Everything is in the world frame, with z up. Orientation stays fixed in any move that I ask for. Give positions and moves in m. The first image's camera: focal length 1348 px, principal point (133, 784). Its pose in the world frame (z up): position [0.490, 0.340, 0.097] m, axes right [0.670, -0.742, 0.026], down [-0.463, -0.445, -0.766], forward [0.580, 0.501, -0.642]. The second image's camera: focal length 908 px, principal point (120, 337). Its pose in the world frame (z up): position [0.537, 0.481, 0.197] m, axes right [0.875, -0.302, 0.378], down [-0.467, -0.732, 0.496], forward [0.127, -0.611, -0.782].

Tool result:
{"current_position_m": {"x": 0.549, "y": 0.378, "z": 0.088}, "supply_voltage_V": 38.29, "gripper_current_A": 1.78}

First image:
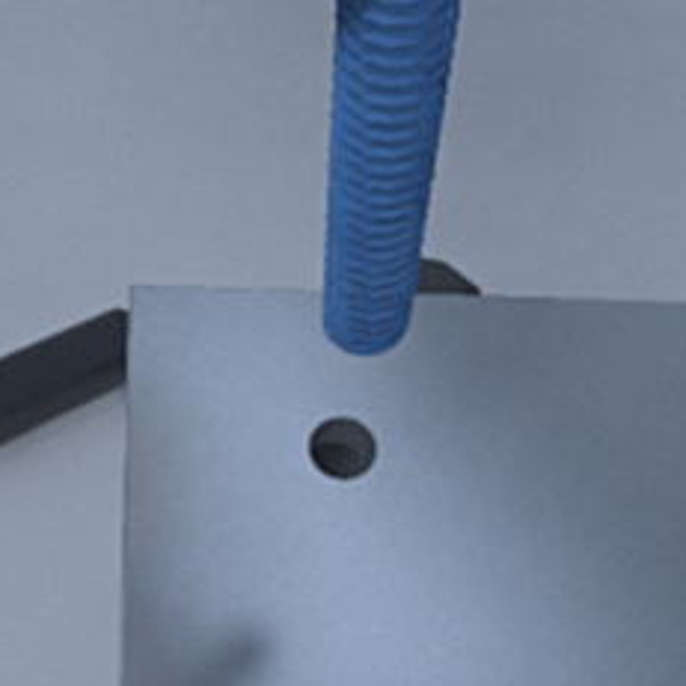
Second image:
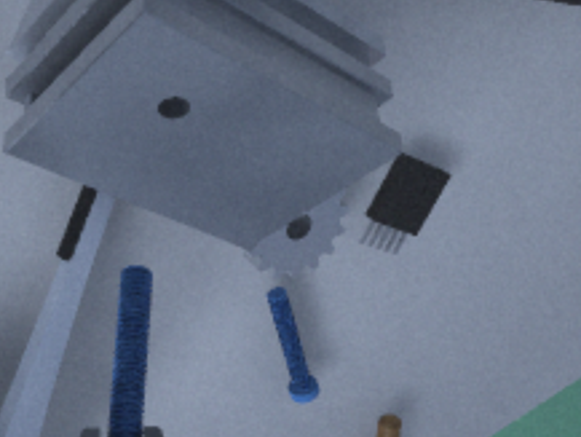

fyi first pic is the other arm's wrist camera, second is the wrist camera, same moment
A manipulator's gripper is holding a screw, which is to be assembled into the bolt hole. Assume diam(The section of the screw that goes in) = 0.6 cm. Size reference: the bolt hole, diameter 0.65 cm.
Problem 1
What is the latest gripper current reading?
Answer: 1.78 A
